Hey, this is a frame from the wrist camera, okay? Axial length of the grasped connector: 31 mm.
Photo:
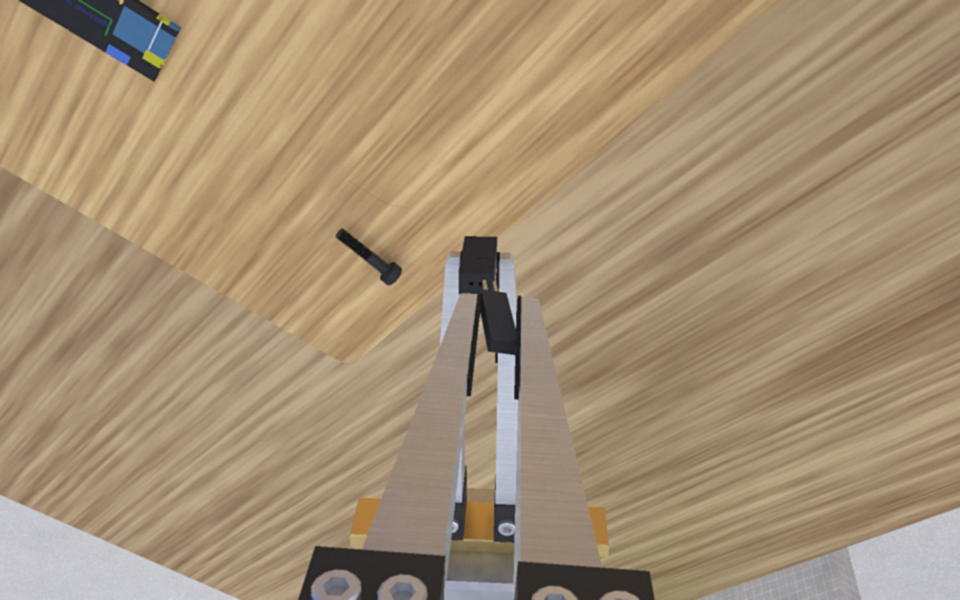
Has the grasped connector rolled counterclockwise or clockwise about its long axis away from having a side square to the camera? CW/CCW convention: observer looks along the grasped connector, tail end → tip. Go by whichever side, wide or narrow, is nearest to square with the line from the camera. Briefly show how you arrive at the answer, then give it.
Across its tip, its midline runs from (482, 281) to (495, 283)
Square to the camera, that would run from (482, 283) to (495, 280)
So it's rolled about 24° clockwise
Final answer: Clockwise

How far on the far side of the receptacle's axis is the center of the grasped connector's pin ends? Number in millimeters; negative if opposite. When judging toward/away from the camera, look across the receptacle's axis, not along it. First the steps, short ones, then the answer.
Tip at (488, 282), receptacle at (476, 284)
Gap along the axis ≈ 10.7 mm
Pushed straight in, it lands at (490, 263)
Its miss has a component of 21.9 px towards the camera
Scale that way ≈ 3.49 px/mm
Offset = 21.9 / 3.49 = 6.3 mm
Final answer: -6.3

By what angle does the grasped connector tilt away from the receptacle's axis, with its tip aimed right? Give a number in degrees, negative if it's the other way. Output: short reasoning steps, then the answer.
Tip at (488, 282)
30 mm back along its center line: (503, 345)
If it were straight, that would be at (482, 344)
The difference has a component of 20.4 px right
At about 4.73 px/mm, that's 20.4 / 4.73 = 4.3 mm
Its tail end leans asin(4.3 / 30) = 8° that way, so its tip points left
Final answer: -8

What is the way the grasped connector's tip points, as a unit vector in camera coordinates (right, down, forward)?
[-0.09, -0.47, 0.88]

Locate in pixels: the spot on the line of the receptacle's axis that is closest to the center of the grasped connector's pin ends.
(473, 303)
